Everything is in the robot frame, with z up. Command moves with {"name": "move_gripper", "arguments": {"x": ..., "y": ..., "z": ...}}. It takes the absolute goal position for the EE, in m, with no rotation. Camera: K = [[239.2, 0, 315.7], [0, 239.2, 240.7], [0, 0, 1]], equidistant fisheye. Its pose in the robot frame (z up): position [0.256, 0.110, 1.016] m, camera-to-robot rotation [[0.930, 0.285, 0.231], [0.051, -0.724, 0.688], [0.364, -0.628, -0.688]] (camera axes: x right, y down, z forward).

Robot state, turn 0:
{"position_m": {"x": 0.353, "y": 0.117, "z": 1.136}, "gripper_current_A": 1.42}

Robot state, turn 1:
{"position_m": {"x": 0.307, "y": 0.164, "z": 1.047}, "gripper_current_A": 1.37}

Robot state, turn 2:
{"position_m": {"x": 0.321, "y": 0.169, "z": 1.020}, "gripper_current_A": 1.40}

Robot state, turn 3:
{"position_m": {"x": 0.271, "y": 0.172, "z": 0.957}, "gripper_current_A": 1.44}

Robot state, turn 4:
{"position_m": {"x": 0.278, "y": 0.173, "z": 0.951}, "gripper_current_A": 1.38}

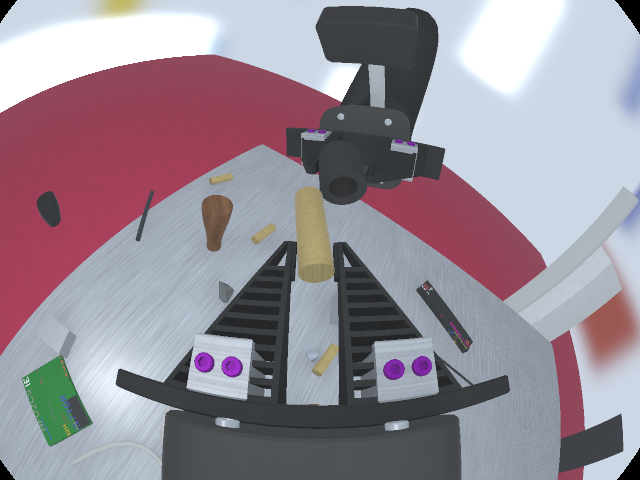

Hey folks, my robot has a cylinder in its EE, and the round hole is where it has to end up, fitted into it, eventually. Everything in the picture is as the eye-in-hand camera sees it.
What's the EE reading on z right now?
0.951
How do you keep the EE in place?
{"name": "move_gripper", "arguments": {"x": 0.278, "y": 0.173, "z": 0.951}}
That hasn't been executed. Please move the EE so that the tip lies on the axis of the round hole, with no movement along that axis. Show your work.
Now at {"x": 0.278, "y": 0.173, "z": 0.951}
Move by {"x": 0.013, "y": 0.000, "z": 0.010}
x: 0.278 + 0.013 = 0.291
y: 0.173 + 0.000 = 0.173
z: 0.951 + 0.010 = 0.961
=> {"name": "move_gripper", "arguments": {"x": 0.291, "y": 0.173, "z": 0.961}}
